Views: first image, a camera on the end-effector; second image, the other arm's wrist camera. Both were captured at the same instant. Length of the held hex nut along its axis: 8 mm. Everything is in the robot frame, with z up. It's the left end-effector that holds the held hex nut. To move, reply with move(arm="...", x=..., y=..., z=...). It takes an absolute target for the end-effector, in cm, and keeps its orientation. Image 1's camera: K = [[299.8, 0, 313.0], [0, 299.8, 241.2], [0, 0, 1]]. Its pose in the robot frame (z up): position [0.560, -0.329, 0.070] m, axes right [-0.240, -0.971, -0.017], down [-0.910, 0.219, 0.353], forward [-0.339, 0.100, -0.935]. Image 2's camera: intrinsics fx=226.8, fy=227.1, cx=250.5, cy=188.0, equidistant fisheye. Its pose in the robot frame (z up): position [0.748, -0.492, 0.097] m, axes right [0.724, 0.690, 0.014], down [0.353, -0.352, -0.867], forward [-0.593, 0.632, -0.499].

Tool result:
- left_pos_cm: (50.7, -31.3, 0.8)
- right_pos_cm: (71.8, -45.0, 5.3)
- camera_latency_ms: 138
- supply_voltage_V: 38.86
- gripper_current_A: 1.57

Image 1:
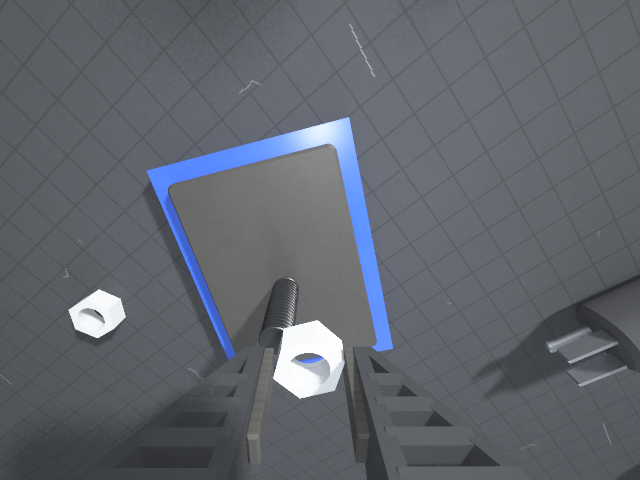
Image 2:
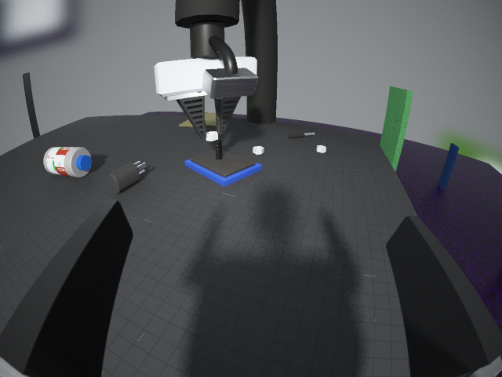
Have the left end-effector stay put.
move(arm="left", x=50.7, y=-31.3, z=0.8)
